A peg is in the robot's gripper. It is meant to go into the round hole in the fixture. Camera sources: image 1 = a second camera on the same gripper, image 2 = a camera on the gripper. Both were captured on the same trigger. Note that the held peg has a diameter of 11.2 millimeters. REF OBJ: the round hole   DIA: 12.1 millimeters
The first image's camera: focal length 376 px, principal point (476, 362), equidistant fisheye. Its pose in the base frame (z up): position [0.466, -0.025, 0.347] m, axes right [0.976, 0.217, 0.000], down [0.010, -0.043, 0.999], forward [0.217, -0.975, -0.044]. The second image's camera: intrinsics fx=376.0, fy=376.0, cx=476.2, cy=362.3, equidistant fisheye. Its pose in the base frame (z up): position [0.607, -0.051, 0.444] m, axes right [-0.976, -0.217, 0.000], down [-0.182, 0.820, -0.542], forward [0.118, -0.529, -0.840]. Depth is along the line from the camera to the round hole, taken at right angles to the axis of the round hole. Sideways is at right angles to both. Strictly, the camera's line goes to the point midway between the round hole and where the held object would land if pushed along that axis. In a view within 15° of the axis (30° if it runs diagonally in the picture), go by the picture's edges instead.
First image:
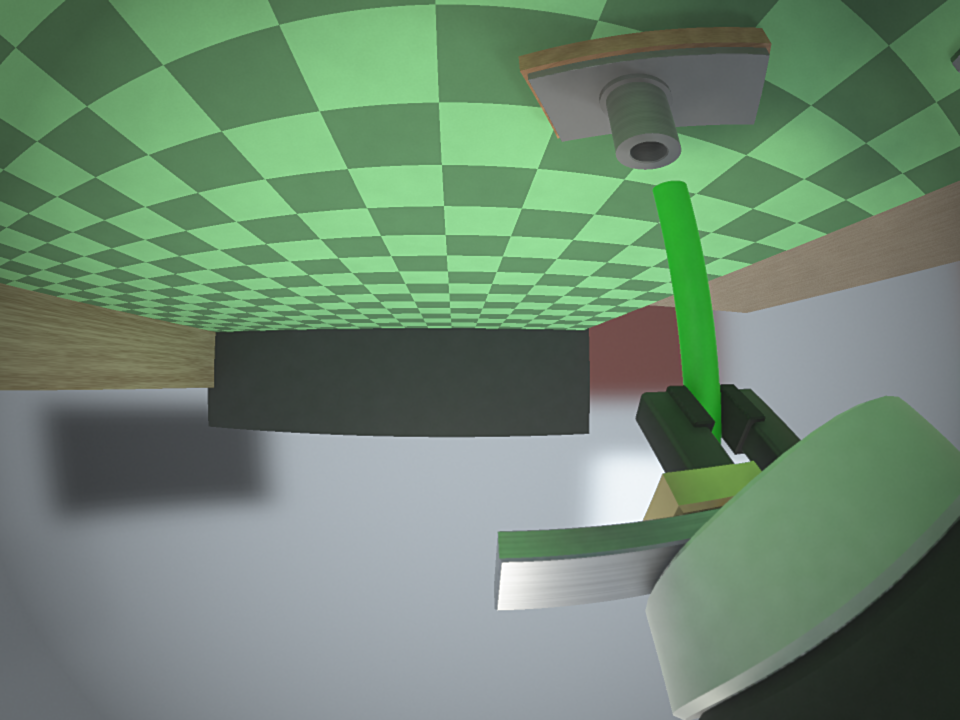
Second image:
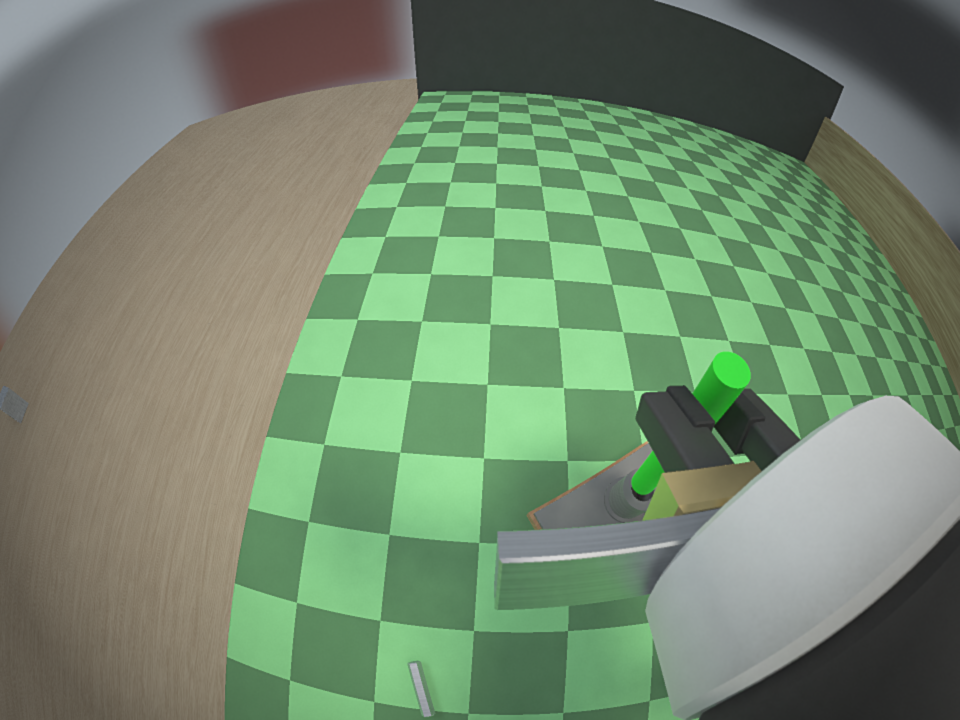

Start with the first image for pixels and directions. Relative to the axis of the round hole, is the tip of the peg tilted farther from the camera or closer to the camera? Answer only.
closer
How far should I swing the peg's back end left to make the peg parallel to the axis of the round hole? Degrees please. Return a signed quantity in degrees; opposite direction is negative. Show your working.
Tip at (669, 187)
50 mm back along its center line: (698, 351)
If it were straight, that would be at (687, 352)
The difference has a component of 11.7 px right
At about 3.35 px/mm, that's 11.7 / 3.35 = 3.5 mm
Its back end leans asin(3.5 / 50) = 4° that way, so its tip points left
Final answer: 4
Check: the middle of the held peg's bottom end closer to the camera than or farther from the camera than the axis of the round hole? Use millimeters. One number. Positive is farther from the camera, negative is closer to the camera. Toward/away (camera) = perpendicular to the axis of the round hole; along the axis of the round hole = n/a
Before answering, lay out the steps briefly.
The first image: tip at (669, 187), round hole at (648, 152)
The second image: tip at (643, 482), round hole at (643, 489)
Let g be the gap along the axis, d the offset away from the first image's camera, and s the offset to the right in the first image
s ≈ 4.3 mm
In the first image it looks 11.5 mm out along the axis: 0.84 g + 0.54 d - 0.01 s = 11.5
In the second image it looks -2.5 mm across the axis (down is positive): -0.99 d + 0.11 s = -2.5
Solving: g = 11.8 mm, d = 3.0 mm
Final answer: 3.0
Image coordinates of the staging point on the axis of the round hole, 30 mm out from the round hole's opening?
(663, 240)
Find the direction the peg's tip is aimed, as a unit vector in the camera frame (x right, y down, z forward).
[-0.11, -0.99, -0.01]
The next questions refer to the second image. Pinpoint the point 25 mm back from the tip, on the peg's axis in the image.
(660, 462)
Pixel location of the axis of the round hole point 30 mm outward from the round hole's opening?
(671, 470)
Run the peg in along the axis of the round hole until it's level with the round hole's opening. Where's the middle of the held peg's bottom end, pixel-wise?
(633, 489)
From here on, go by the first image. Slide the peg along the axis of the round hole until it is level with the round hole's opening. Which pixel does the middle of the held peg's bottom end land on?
(663, 156)
